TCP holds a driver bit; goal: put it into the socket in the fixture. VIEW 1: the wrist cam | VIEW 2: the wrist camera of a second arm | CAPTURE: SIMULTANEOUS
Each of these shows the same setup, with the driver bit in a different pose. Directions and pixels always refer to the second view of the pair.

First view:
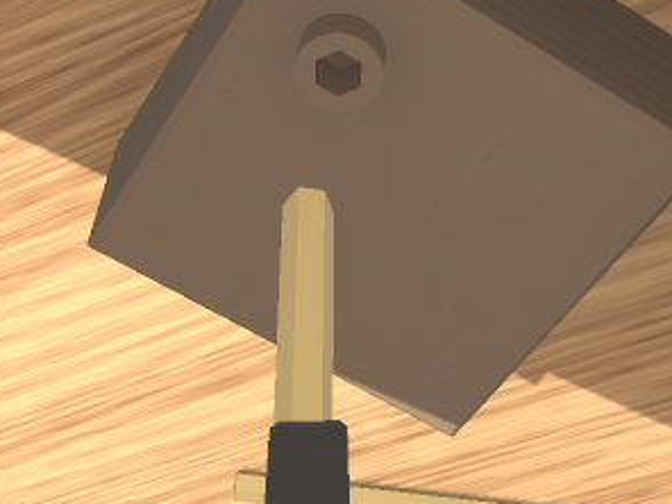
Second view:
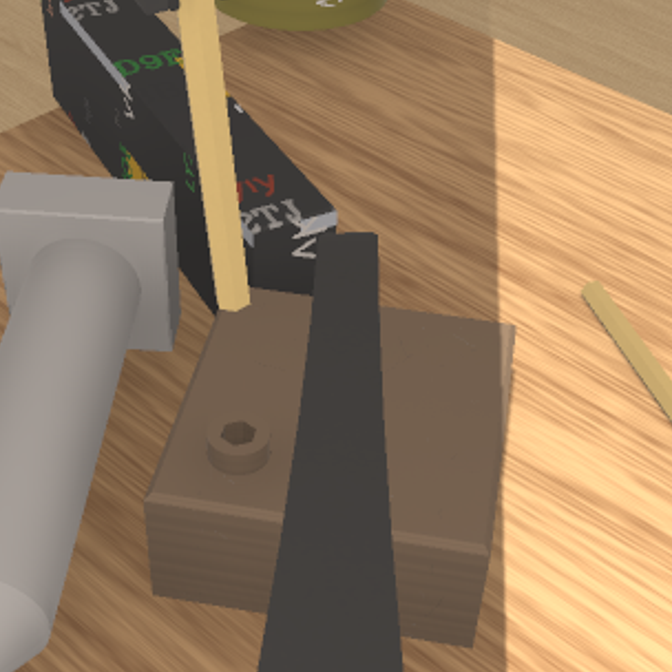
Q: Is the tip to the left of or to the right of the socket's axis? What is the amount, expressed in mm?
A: Left, 0.3 mm
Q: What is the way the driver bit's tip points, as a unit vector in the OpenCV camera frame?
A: [0.05, 0.75, 0.66]
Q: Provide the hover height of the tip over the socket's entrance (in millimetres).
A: 29.0 mm

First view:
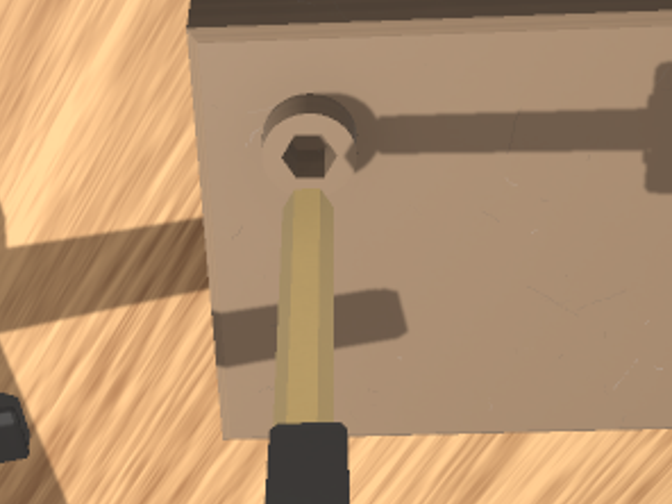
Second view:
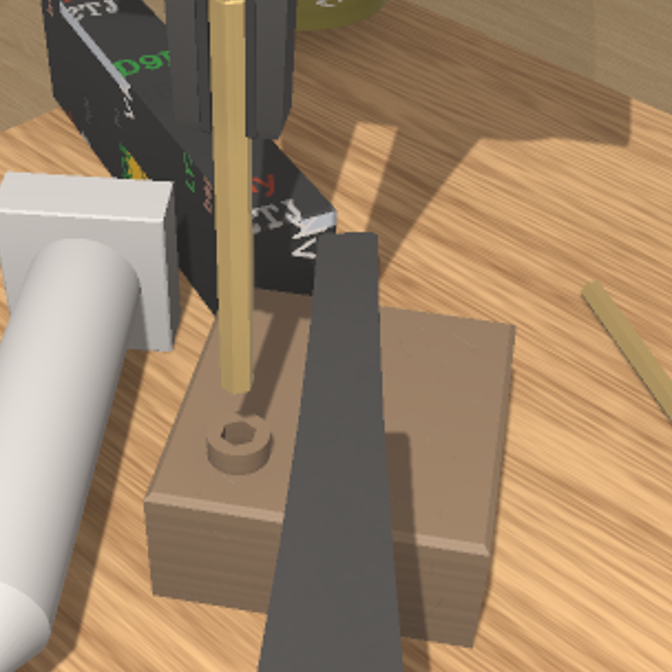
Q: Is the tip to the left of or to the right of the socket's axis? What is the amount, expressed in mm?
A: 0.0 mm
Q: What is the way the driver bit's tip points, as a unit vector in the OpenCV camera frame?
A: [-0.04, 0.71, 0.70]
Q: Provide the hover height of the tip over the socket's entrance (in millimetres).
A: 11.0 mm
